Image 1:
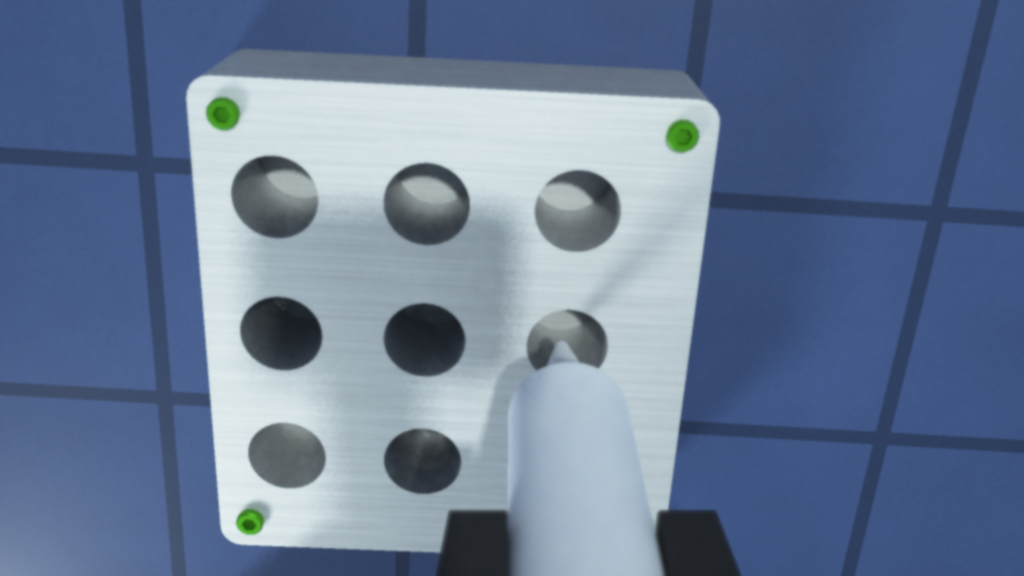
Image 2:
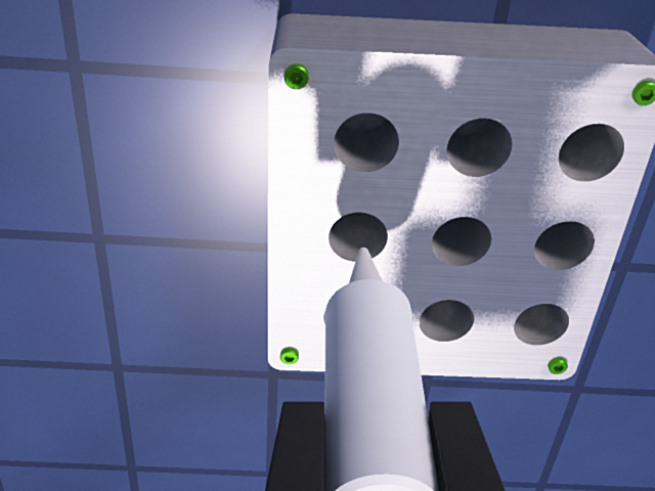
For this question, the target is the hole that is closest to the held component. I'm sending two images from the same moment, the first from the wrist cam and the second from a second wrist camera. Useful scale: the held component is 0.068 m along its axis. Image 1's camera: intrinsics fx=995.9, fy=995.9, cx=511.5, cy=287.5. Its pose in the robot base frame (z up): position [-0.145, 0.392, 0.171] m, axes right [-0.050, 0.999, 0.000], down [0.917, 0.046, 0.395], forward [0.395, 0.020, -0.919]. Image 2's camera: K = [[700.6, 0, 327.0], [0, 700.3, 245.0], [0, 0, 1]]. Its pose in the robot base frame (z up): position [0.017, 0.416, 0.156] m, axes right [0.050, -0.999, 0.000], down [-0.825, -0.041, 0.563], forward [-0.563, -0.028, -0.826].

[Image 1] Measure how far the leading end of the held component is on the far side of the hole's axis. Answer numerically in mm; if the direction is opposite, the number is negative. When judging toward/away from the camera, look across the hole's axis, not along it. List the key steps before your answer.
Image 1: tip at [561, 347], hole at [567, 346]
Image 2: tip at [363, 251], hole at [358, 237]
Let g be the gap along the axis, d the offset away from image 1's camera, and s the offset to the right in image 1
s ≈ -0.9 mm
In image 1 it looks 0.0 mm out along the axis: 0.45 g + 0.89 d + 0.01 s = 0.0
In image 2 it looks 3.1 mm out along the axis: 0.56 g - 0.83 d + 0.03 s = 3.1
Solving: g = 3.2 mm, d = -1.6 mm
Final answer: -1.6

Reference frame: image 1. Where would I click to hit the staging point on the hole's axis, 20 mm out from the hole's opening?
[574, 407]

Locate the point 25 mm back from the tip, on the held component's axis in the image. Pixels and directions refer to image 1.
[569, 427]

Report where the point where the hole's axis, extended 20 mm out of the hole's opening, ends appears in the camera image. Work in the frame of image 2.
[361, 292]

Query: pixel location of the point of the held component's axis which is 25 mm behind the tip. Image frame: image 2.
[368, 324]

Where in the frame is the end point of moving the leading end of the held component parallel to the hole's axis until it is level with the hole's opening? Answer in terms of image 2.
[362, 243]

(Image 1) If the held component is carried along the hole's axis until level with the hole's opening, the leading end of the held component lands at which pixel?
[560, 338]

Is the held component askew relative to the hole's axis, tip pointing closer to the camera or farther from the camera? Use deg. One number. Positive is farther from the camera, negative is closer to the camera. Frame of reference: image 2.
0
